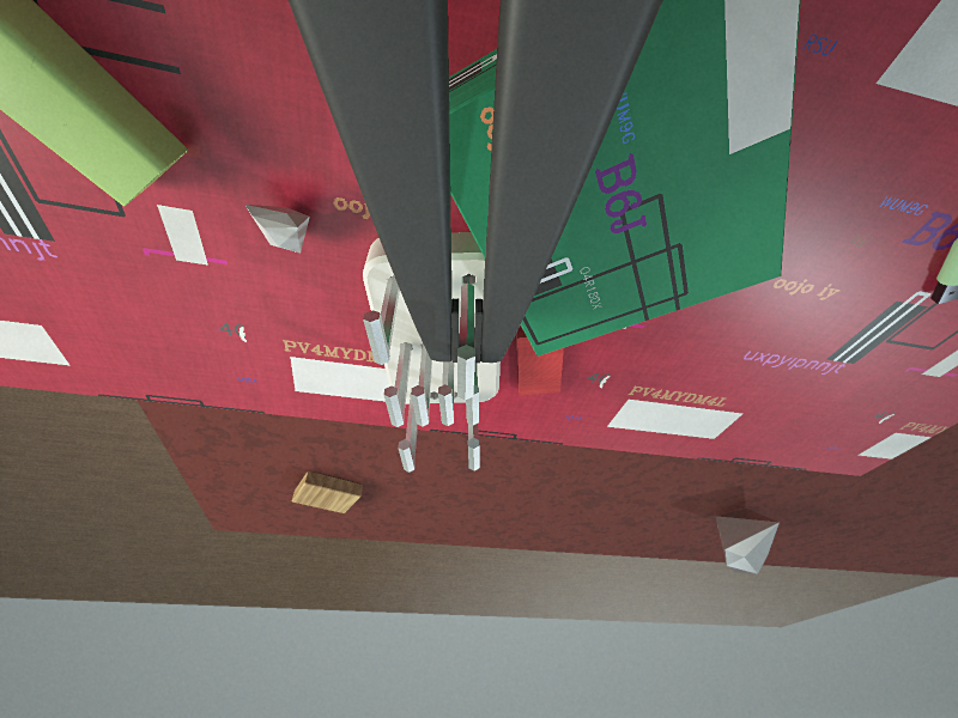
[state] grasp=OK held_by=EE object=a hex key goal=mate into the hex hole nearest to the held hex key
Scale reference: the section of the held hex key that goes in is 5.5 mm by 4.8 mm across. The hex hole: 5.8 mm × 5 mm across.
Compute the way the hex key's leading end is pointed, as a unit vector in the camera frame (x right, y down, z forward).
[0.02, -0.76, 0.65]
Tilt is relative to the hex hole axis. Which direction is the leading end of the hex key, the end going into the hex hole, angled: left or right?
right
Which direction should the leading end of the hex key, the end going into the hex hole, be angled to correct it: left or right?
left
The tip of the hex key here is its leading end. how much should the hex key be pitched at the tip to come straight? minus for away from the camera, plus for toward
-3°
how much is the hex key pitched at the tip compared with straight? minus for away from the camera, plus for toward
+3°
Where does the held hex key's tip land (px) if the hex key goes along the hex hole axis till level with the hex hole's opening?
(467, 273)
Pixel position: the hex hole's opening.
(469, 280)
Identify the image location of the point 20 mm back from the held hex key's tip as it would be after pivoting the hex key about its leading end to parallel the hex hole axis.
(468, 324)
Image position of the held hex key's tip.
(467, 288)
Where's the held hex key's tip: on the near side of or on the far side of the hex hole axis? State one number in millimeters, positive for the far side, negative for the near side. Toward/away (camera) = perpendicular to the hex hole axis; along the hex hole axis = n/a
-3
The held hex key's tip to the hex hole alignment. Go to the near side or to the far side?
Far side
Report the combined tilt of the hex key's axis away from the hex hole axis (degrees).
4
